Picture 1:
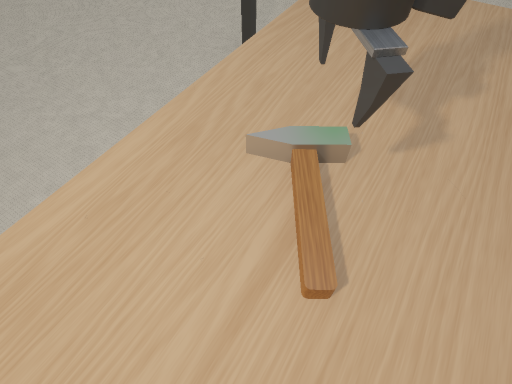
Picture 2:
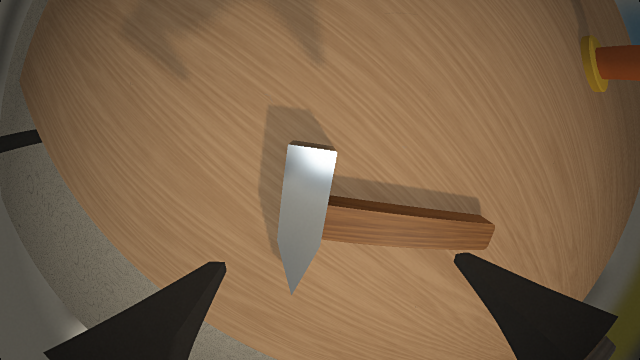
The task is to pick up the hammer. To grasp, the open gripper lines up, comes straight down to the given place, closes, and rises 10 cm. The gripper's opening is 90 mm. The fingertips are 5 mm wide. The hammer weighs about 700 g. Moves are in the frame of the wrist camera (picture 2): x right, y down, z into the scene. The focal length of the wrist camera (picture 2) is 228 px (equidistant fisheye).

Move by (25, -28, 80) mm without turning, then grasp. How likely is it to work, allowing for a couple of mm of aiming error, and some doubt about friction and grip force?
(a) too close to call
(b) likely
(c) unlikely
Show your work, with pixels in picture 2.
Open fingertips: (304, 185) and (426, 184)
Their height above the table: 16 mm
Way in: a finger hits the hammer at (303, 189).
Answer: c

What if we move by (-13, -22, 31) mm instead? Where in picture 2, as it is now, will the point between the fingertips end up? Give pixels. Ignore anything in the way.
(313, 201)
